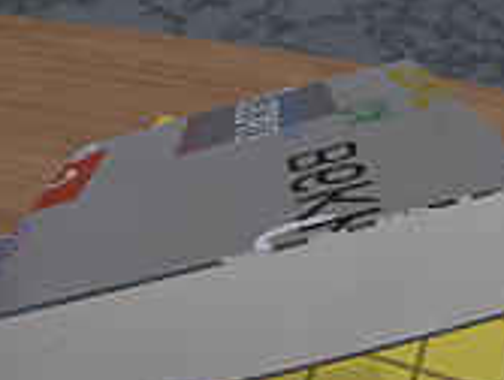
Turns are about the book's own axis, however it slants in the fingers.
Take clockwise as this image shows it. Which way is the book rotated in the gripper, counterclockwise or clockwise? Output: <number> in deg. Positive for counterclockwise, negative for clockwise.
17
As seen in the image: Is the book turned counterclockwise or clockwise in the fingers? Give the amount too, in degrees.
17° counterclockwise
